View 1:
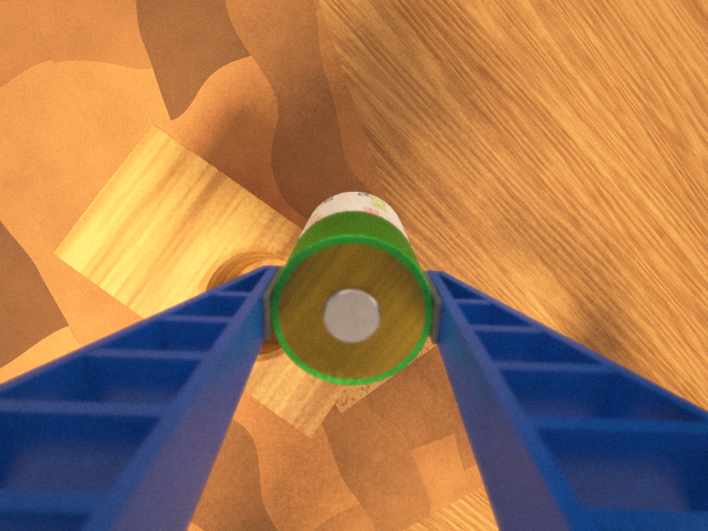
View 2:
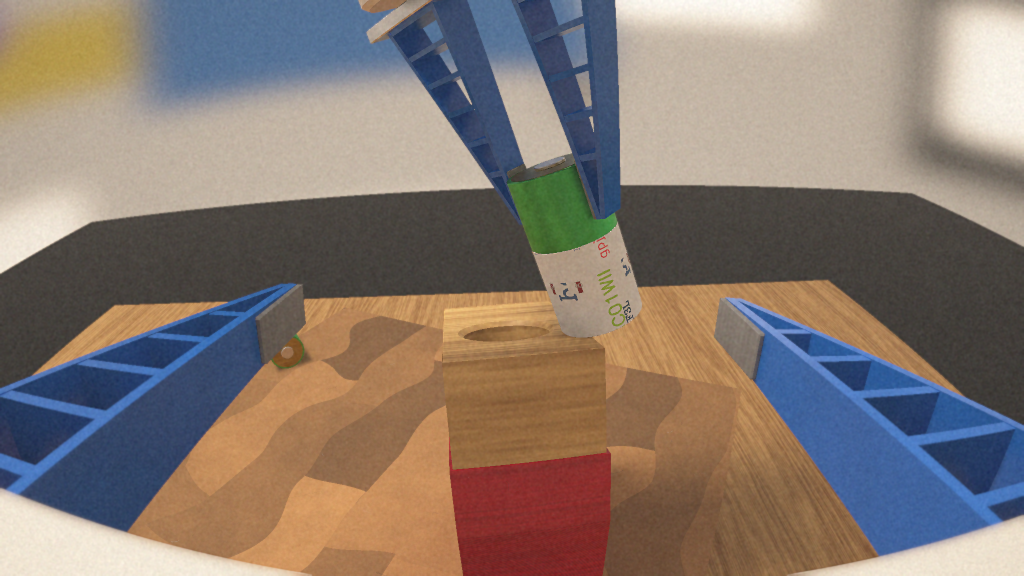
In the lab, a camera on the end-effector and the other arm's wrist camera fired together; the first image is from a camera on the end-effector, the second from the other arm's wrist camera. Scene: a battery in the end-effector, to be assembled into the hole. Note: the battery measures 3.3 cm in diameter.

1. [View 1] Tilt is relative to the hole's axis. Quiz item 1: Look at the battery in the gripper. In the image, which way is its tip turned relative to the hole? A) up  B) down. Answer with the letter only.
A
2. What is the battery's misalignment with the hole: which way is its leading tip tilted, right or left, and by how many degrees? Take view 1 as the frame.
Right, 2 degrees
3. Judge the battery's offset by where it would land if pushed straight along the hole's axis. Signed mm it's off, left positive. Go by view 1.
-33 mm
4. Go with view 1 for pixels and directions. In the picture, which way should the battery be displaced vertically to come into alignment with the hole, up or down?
Down
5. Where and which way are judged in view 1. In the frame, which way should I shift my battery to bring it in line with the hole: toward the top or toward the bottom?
bottom
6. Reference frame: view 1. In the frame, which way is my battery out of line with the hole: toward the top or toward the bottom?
top
